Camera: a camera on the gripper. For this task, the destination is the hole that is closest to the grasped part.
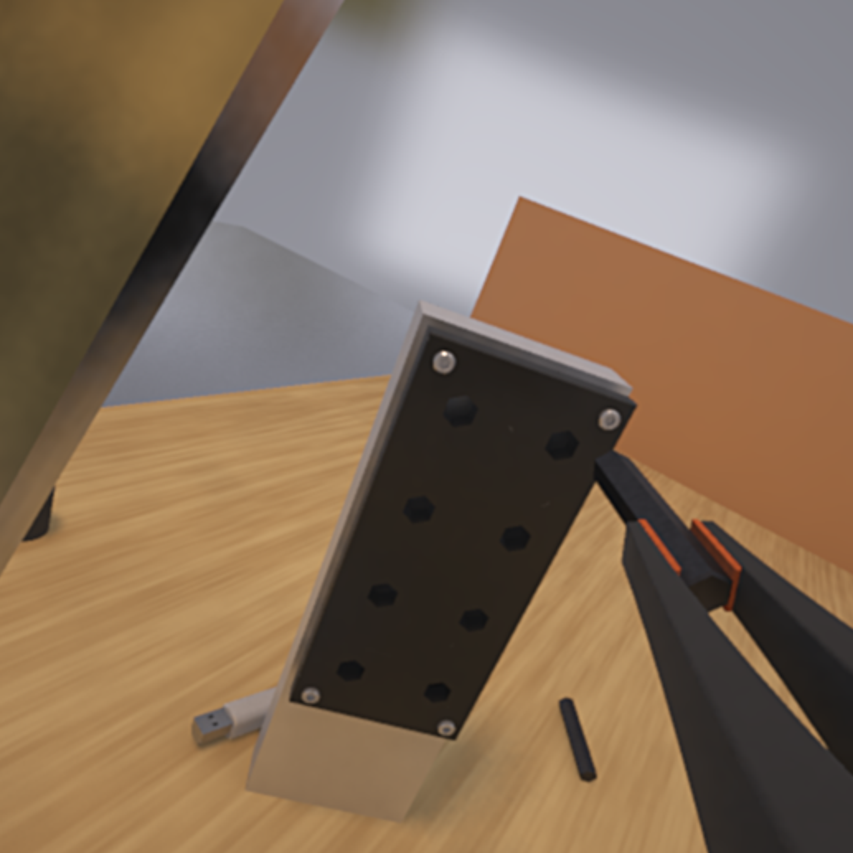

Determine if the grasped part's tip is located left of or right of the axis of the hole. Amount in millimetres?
2.3 mm right
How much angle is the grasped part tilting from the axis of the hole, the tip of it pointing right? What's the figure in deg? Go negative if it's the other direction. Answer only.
0.0
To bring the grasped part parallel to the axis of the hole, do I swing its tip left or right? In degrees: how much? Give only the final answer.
0.0°
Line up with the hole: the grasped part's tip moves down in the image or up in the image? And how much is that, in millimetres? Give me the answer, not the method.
7.0 mm down
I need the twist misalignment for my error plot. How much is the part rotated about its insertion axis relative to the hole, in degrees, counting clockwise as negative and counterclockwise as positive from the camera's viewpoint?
20.8°
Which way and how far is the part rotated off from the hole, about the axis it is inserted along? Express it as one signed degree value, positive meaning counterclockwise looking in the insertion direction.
+20.8°
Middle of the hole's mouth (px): (562, 445)
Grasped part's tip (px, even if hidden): (610, 467)
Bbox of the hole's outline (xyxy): [545, 430, 578, 460]
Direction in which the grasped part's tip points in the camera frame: [-0.04, -0.43, 0.90]
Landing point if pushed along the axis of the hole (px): (574, 419)
